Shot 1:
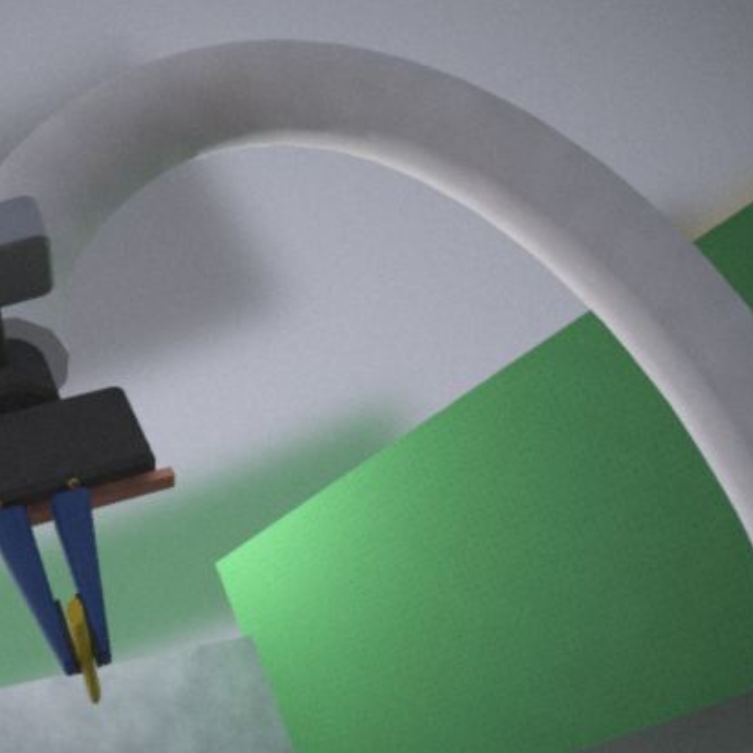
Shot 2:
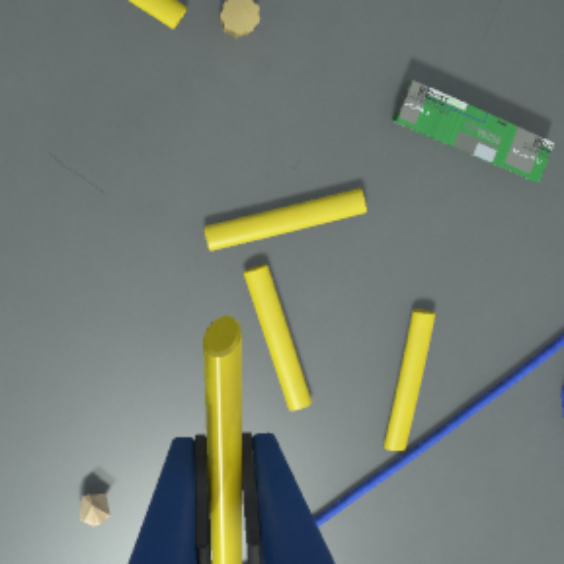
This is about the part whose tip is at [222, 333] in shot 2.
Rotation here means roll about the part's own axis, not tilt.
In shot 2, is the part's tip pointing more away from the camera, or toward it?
Toward
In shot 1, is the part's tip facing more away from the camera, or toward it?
Toward
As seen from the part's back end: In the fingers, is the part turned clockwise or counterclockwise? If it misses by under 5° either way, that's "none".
Counterclockwise
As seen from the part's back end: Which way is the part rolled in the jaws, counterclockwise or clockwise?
Counterclockwise
